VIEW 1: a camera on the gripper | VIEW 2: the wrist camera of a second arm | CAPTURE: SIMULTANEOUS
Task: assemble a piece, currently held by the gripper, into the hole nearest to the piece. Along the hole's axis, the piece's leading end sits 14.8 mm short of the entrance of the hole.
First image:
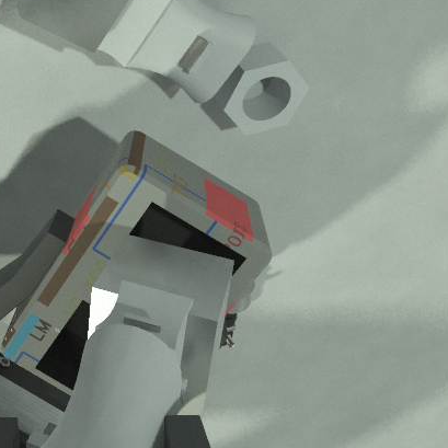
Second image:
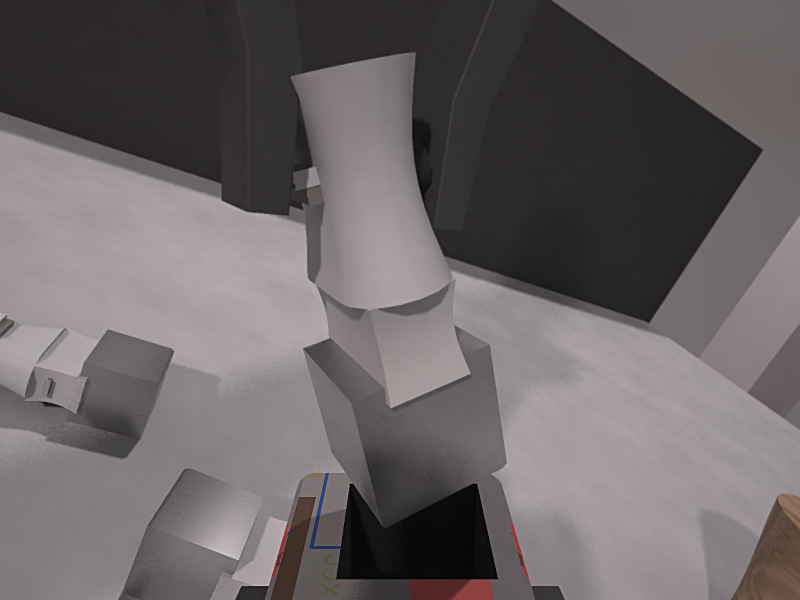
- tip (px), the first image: (173, 291)
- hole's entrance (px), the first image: (169, 269)
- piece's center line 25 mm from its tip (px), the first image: (151, 344)
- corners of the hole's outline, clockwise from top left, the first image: (151, 201), (246, 258), (185, 333), (96, 280)
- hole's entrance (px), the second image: (415, 525)
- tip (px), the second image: (415, 462)
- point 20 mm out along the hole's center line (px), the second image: (415, 448)
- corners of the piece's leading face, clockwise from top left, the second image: (337, 458), (437, 412), (502, 468), (385, 528)
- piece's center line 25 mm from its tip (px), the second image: (394, 366)
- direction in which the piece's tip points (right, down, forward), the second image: [0.19, 0.92, 0.36]
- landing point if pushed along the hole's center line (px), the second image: (414, 518)
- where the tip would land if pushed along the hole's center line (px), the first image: (174, 263)
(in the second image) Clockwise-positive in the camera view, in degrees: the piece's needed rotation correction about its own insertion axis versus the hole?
26°
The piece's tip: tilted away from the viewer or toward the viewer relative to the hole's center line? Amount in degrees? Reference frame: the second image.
5° away
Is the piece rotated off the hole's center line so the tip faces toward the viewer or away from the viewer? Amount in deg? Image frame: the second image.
5° away
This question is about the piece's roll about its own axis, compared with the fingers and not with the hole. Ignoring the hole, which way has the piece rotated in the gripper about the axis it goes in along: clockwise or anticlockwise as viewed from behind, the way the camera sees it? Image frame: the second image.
clockwise
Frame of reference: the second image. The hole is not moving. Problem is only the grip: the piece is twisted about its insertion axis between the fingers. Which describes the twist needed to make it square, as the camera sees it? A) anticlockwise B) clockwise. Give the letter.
A
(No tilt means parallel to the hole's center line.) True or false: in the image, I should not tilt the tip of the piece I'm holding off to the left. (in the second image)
False
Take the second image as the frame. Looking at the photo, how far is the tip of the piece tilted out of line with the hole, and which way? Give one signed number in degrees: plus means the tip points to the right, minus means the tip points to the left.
11°
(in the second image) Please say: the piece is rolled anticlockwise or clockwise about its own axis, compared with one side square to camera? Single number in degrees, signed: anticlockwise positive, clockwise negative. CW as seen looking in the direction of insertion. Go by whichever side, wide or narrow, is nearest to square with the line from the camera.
20
